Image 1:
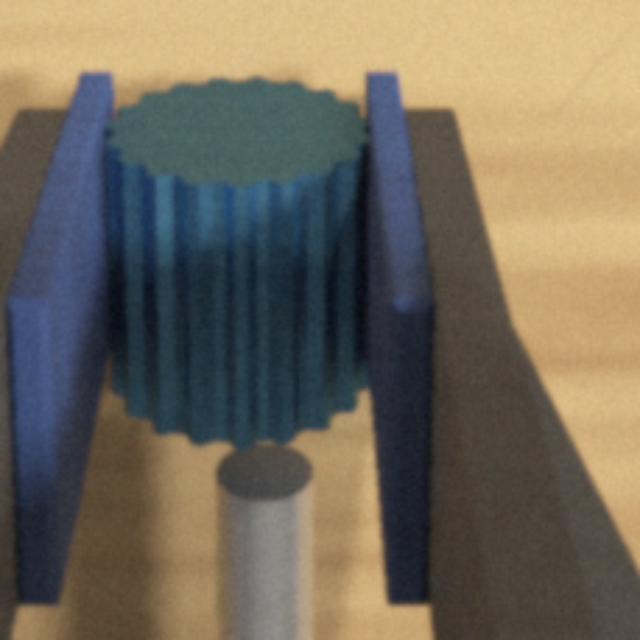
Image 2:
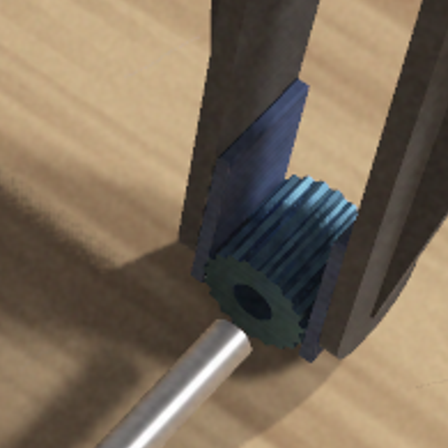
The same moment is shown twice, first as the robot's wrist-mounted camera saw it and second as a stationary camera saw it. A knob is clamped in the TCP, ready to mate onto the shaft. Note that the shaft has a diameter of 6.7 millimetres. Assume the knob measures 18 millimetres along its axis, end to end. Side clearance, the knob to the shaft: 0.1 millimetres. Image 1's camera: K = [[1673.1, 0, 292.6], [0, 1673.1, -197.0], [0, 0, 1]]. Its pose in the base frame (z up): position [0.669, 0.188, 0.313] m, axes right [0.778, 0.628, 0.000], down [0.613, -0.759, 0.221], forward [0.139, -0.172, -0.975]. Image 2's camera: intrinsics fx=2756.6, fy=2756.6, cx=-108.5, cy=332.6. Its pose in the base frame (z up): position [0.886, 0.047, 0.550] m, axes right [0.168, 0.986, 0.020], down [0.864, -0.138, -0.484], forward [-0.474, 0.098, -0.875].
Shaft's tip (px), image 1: (264, 471)
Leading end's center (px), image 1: (241, 371)
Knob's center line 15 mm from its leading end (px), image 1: (239, 167)
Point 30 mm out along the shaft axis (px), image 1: (262, 58)
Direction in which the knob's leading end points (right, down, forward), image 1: [0.00, 0.98, 0.22]
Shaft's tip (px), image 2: (232, 337)
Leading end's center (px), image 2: (252, 302)
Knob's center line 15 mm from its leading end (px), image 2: (316, 235)
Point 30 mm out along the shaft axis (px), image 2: (359, 202)
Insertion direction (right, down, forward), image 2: [-0.66, 0.65, -0.37]
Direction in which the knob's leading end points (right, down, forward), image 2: [-0.66, 0.65, -0.37]
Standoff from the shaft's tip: 6.9 mm
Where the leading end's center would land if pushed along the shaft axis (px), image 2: (222, 334)
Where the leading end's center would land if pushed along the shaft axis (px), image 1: (241, 462)
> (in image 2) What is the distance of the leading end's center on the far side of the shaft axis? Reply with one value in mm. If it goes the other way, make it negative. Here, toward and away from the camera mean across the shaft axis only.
+1.4
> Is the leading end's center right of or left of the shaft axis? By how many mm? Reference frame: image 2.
Left, 1.3 mm
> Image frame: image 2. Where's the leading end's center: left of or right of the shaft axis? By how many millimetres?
Left, 1.3 mm
